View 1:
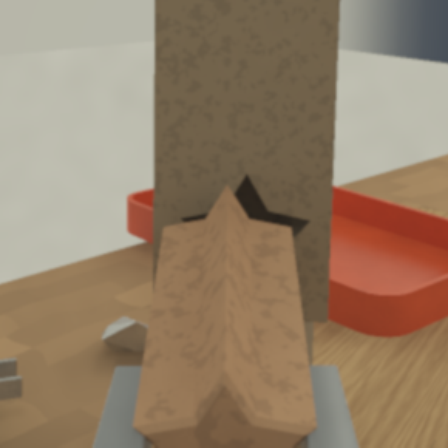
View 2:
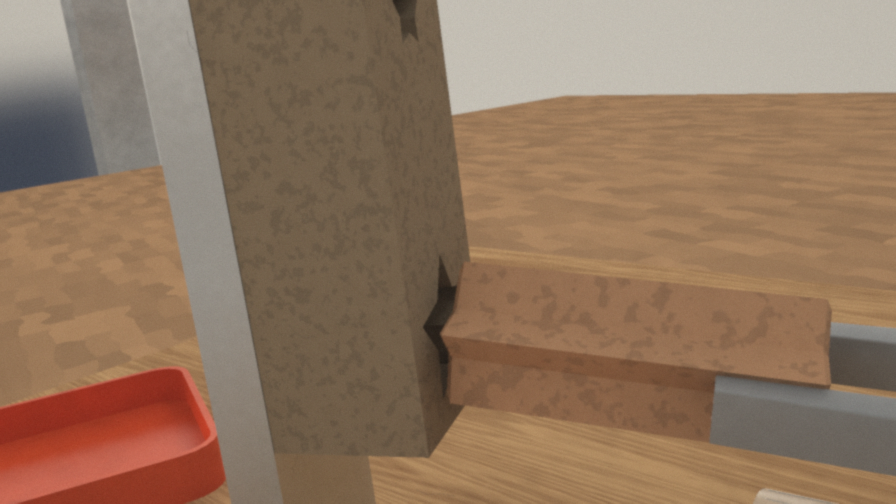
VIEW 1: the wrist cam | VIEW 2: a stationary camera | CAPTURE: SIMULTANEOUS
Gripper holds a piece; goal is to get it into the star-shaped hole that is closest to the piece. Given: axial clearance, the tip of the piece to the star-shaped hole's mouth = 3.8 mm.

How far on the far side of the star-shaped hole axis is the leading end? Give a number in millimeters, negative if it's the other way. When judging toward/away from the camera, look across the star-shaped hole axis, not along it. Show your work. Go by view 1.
View 1: leading end at [227, 243], star-shaped hole at [245, 240]
View 2: leading end at [458, 330], star-shaped hole at [449, 325]
Let g be the gap along the axis, d the offset away from view 1's camera, and s the offset to the right in view 1
s ≈ -4.4 mm
In view 1 it looks 0.7 mm out along the axis: 0.33 g + 0.94 d + 0.03 s = 0.7
In view 2 it looks 2.1 mm out along the axis: 0.94 g + 0.12 d + 0.31 s = 2.1
Solving: g = 3.7 mm, d = -0.4 mm
Answer: -0.4
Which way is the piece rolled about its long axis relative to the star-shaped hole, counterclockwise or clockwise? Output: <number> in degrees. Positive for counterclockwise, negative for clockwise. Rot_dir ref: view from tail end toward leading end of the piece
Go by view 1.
1
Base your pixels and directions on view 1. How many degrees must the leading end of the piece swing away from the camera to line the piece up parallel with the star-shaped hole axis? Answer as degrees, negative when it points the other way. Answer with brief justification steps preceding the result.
If it were straight, the piece would be seen about 19° from end-on
It's seen about 28° from end-on
Its tail end leans 28 - 19 = 9° farther from the camera, so its leading end points closer to the camera
Answer: 9
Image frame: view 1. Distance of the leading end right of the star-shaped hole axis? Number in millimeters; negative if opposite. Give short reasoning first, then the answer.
Leading end at [227, 243], star-shaped hole at [245, 240]
Gap along the axis ≈ 3.8 mm
Pushed straight in, it lands at [227, 238]
Its miss has a component of 17.9 px left
Scale that way ≈ 4.06 px/mm
Offset = 17.9 / 4.06 = 4.4 mm
Answer: -4.4
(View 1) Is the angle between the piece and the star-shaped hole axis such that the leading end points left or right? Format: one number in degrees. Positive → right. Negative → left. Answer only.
1
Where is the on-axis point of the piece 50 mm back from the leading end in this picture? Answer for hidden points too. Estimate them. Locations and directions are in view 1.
[225, 367]
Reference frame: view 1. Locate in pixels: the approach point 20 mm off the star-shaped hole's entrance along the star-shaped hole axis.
[247, 269]
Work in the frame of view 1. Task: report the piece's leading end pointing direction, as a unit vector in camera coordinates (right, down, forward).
[0.01, -0.31, 0.95]
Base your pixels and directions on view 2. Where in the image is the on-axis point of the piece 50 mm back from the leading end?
[692, 360]
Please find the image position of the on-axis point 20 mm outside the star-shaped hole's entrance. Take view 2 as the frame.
[535, 323]
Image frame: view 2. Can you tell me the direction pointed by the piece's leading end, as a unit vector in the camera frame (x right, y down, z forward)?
[-0.95, -0.10, 0.29]
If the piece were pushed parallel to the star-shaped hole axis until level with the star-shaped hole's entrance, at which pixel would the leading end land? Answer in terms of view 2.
[442, 330]
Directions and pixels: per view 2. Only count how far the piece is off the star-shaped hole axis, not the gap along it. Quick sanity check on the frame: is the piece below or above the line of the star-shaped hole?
Below
